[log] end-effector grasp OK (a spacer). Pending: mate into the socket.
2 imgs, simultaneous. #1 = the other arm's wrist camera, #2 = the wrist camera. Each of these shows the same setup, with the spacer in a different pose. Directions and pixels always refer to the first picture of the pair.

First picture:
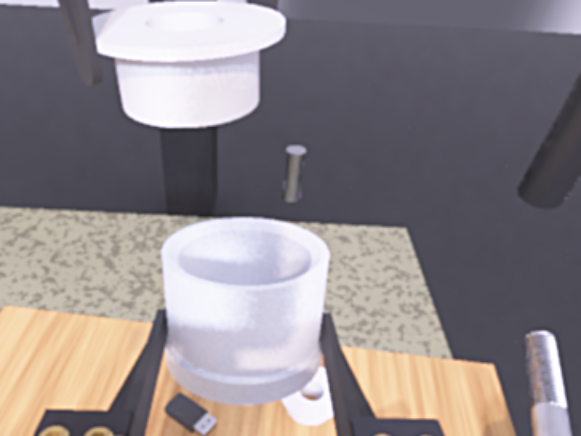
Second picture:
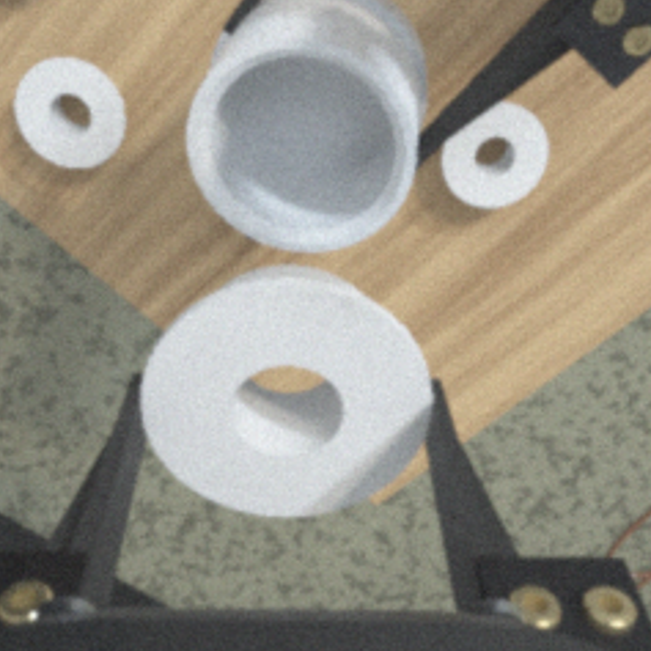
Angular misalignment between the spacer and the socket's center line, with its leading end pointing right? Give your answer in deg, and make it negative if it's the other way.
+2

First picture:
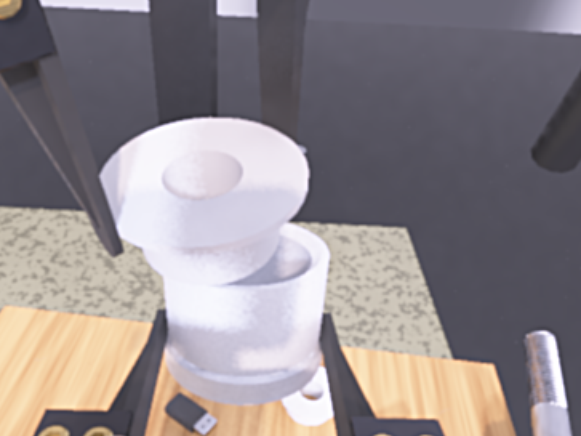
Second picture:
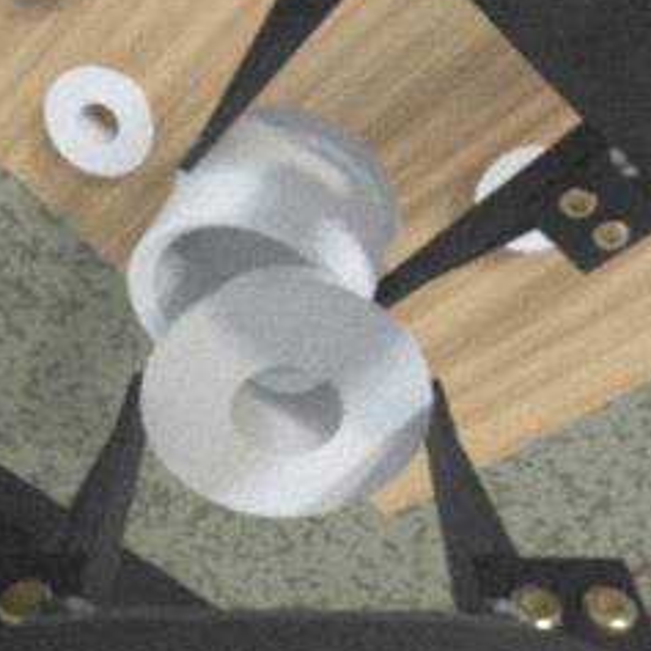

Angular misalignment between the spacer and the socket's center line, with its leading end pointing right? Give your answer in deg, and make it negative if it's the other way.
+5

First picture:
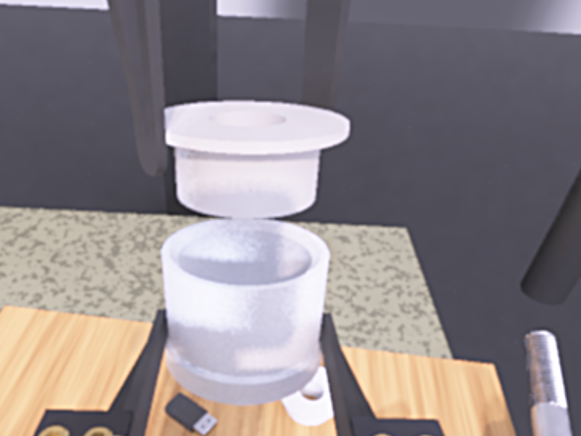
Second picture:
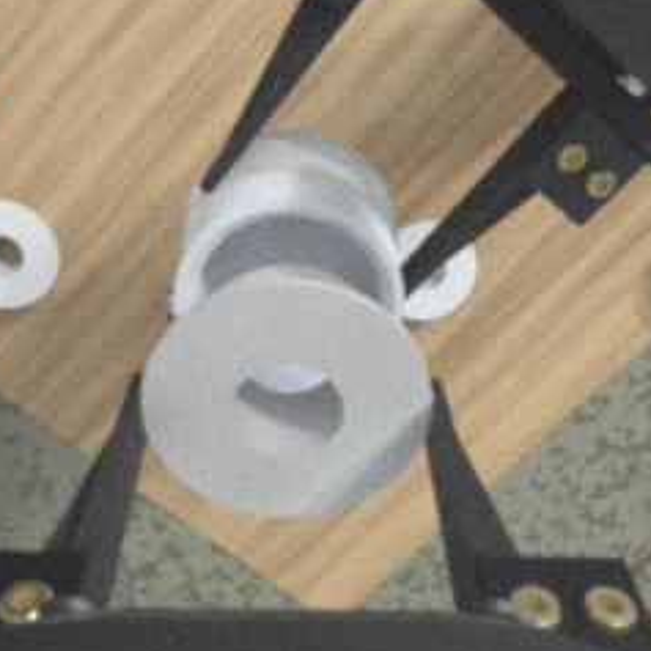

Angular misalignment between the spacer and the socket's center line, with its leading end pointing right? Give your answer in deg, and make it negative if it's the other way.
0

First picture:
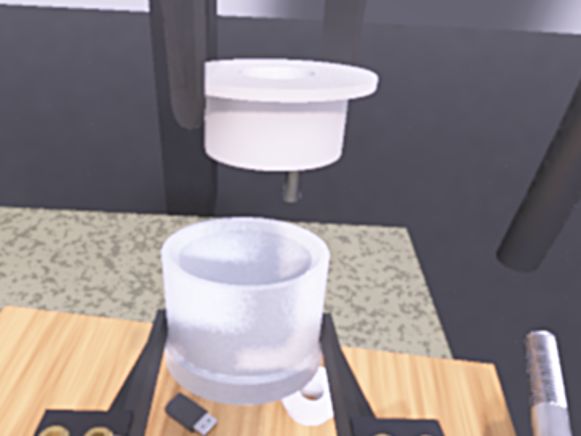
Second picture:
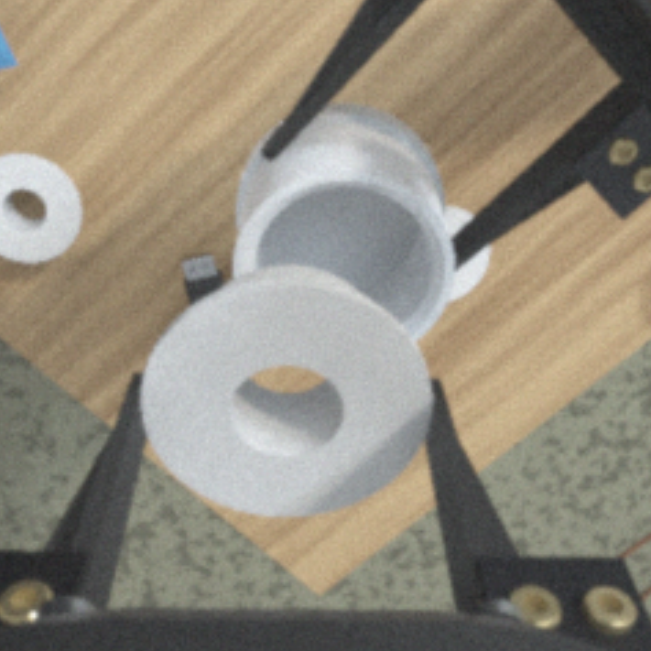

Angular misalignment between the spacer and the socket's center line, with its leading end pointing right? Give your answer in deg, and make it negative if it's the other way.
0

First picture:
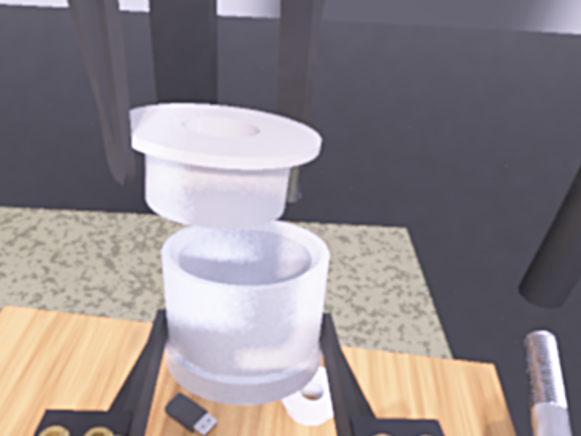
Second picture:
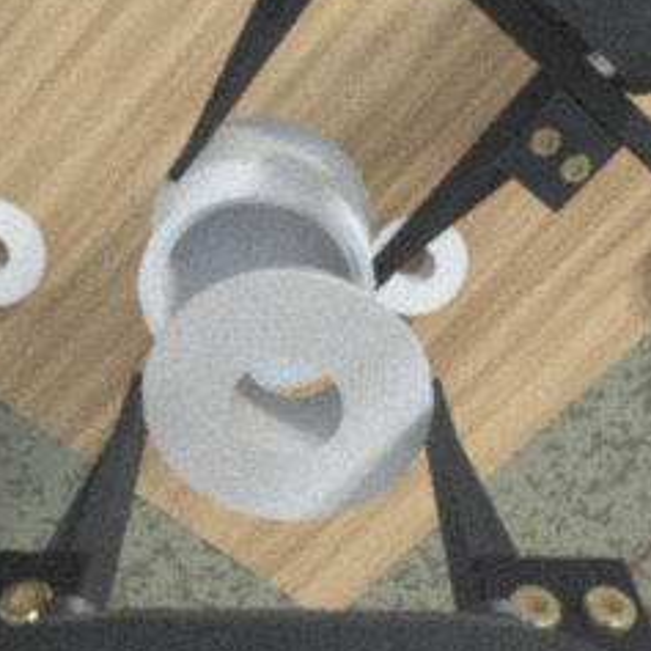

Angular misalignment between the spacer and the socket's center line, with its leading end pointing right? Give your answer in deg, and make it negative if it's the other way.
-5

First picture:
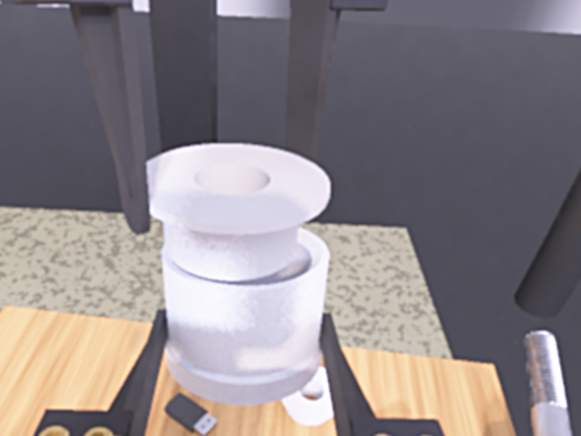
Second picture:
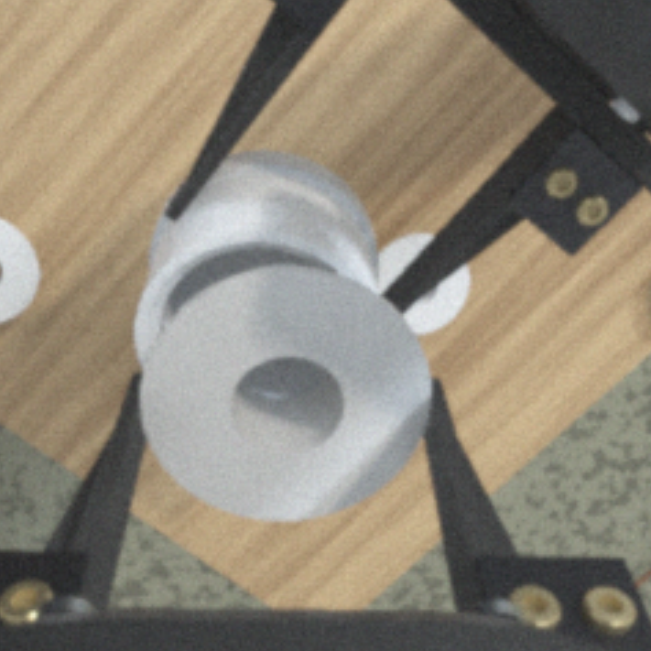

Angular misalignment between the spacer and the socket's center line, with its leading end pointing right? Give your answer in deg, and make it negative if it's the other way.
-1
